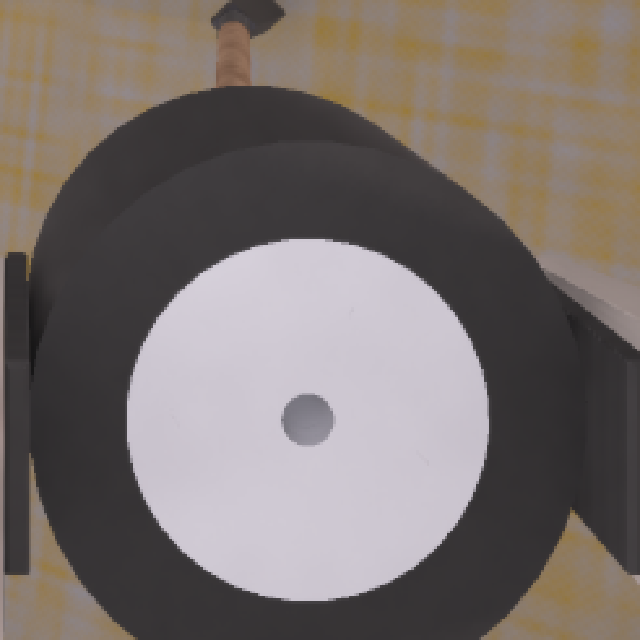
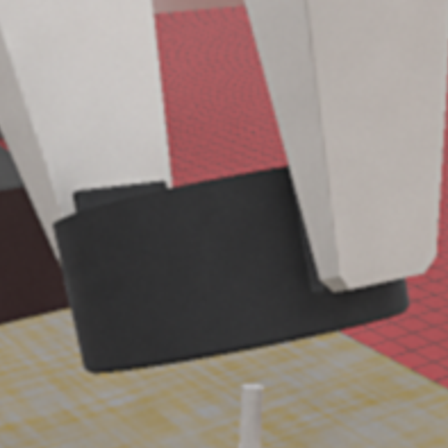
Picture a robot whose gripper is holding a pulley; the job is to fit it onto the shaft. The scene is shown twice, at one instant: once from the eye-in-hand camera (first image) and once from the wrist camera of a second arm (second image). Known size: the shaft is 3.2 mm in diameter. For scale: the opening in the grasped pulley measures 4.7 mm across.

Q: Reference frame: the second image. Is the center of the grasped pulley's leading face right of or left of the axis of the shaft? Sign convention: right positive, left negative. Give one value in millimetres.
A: -1
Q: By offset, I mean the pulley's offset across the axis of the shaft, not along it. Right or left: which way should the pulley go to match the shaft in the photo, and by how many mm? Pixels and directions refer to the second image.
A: Right, 1 mm
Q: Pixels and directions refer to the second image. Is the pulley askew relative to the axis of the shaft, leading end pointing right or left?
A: Right
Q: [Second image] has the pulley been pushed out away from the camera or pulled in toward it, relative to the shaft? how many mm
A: pushed out away from the camera, 1 mm
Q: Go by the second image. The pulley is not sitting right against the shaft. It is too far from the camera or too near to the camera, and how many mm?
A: Too far from the camera, by 1 mm.
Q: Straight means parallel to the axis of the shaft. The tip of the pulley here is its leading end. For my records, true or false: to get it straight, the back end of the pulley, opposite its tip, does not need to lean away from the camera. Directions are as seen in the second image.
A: True
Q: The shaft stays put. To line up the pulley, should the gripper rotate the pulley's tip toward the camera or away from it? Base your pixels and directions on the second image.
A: Rotate the tip 5.3° away from the camera.
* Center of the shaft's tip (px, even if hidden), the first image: (233, 272)
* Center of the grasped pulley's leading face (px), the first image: (247, 305)
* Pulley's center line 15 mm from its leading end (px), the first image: (285, 377)
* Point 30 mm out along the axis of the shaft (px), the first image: (232, 454)
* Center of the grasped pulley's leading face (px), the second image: (247, 341)
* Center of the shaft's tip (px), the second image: (252, 386)
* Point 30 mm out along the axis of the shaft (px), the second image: (262, 182)
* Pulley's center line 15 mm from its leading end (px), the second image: (227, 241)
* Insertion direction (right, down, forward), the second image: [-0.05, 0.97, 0.25]
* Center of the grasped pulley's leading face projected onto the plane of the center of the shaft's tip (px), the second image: (245, 384)
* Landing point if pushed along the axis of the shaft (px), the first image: (246, 273)
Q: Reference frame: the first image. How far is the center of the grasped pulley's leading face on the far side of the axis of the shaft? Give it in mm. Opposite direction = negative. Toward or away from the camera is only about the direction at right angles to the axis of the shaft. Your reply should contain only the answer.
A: 0
